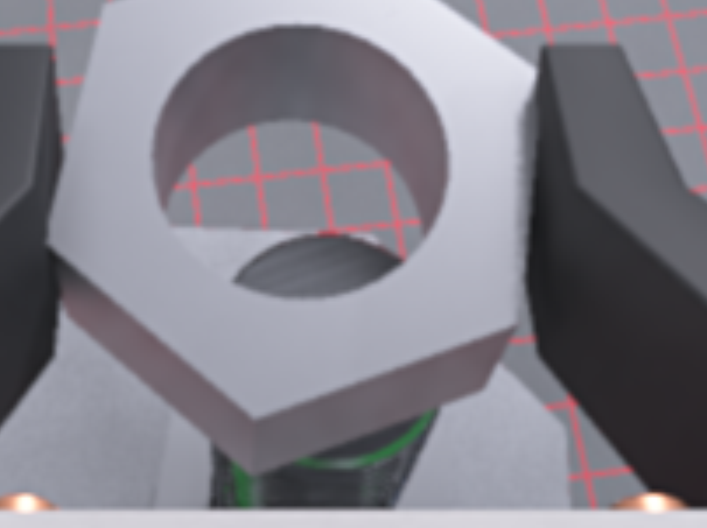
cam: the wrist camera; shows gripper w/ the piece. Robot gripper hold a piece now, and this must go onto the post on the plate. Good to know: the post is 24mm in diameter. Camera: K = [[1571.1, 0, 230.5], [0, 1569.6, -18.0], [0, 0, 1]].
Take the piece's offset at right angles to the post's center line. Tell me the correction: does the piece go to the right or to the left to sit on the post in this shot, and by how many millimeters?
To the right, 5.0 millimeters

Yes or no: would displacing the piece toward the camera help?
Yes

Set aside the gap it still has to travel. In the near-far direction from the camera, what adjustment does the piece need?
Move it nearer the camera.

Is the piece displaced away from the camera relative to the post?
Yes
